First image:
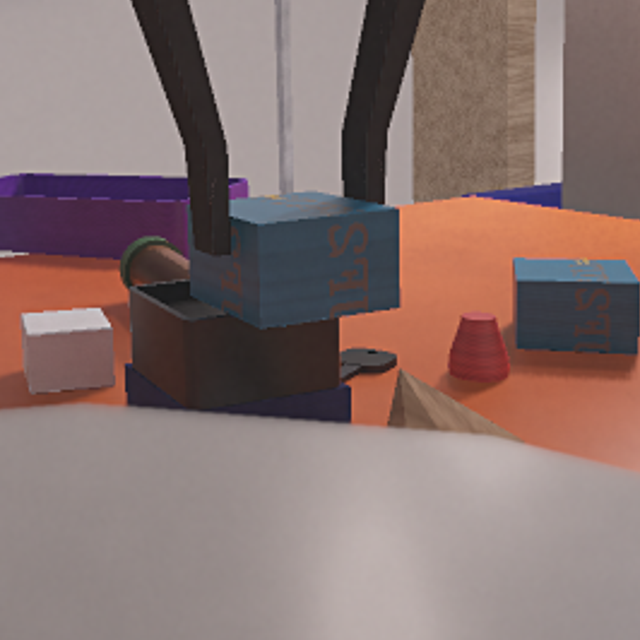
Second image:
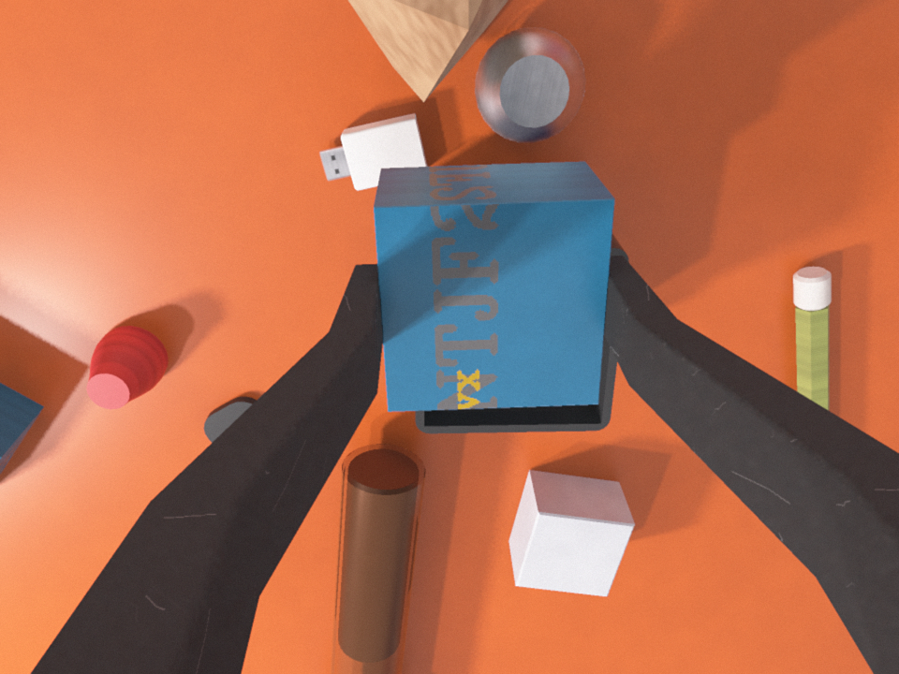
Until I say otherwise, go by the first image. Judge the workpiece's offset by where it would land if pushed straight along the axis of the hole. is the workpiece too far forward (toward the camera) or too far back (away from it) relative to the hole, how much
too far forward, 15.7 mm

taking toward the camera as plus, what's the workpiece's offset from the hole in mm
+15.7 mm

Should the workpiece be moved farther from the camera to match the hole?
Yes

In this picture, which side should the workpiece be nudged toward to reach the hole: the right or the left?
It should be nudged toward the left.

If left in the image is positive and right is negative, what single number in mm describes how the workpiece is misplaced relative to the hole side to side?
-17.5 mm

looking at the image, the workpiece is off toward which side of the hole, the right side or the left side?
the right side
